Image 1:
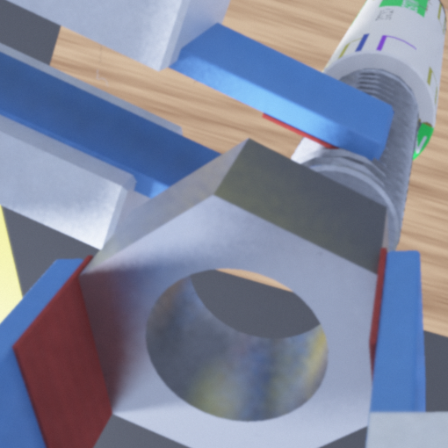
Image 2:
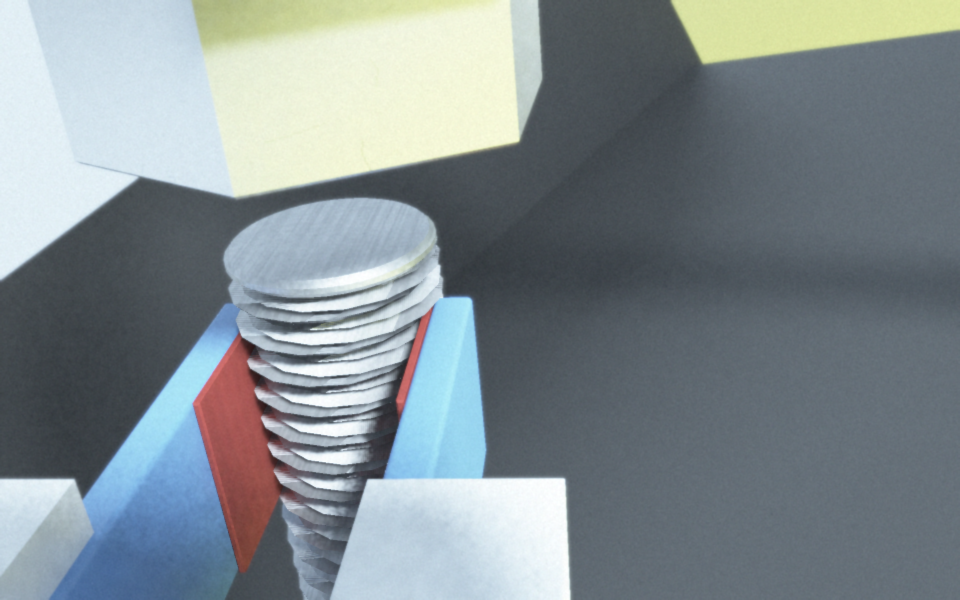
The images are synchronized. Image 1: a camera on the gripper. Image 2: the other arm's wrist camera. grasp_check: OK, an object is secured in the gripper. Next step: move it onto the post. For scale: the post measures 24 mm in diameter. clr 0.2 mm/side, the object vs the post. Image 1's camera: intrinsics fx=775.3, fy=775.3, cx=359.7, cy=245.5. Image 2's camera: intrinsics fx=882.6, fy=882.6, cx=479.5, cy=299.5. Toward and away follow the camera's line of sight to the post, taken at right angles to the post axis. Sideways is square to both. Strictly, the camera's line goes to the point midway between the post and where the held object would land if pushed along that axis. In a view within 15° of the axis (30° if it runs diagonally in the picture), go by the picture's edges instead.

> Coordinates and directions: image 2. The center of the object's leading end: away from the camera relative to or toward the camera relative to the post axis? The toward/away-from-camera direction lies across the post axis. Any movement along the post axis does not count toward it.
Toward

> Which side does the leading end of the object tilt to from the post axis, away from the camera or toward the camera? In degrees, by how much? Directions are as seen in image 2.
2 degrees toward

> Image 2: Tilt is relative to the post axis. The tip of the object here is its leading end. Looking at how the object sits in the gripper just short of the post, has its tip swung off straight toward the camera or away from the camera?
Its tip has swung 2° toward the camera.

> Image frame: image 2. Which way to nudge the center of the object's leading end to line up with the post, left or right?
Left

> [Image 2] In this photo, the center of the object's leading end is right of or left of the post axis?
Right
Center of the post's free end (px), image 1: [331, 230]
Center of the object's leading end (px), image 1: [266, 273]
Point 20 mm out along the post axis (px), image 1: [311, 289]
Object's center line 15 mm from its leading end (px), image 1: [245, 326]
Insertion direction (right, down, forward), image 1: [0.12, -0.46, 0.88]
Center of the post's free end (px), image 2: [329, 235]
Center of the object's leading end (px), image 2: [327, 119]
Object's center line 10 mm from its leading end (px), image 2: [309, 8]
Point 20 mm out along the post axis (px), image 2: [297, 49]
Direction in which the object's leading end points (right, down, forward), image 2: [0.09, 0.90, 0.43]
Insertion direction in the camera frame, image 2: [0.08, 0.88, 0.47]
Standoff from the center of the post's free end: 14.8 mm
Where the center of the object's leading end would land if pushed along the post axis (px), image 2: [350, 262]
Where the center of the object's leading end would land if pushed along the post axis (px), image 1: [285, 231]

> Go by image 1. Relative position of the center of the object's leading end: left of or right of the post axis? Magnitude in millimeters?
7.2 mm left

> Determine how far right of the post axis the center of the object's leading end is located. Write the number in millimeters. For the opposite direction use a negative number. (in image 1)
-7.2
